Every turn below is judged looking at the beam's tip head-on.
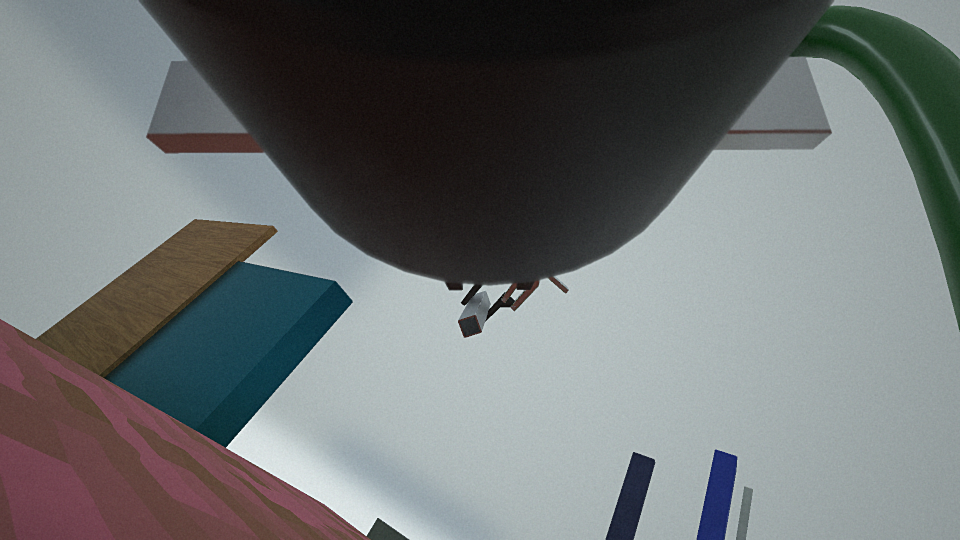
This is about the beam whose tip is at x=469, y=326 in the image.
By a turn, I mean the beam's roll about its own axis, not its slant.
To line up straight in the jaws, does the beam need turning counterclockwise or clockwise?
Counterclockwise
